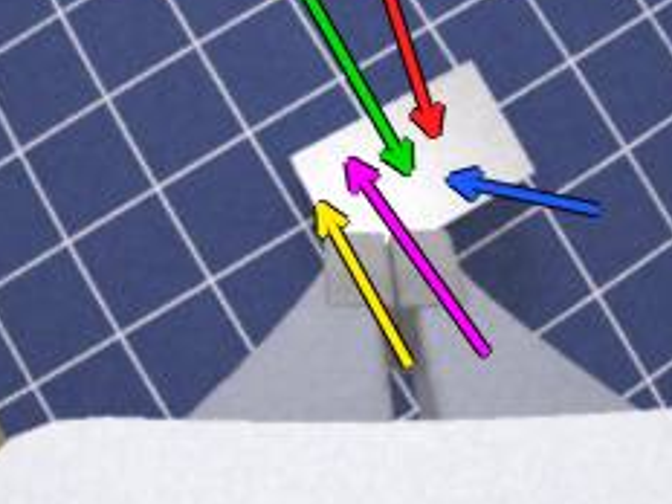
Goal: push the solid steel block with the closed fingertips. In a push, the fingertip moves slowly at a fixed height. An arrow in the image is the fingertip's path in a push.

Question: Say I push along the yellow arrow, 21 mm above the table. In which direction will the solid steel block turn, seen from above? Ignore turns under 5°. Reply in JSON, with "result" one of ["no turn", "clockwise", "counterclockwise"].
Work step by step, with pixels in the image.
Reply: The push goes from [407, 362] to [321, 207].
In the image, it goes mostly up.
The center of mass is at [410, 170].
The push's line passes left of the center of mass.
Pushing up, left of the center of mass, turns it clockwise.
Answer: {"result": "clockwise"}
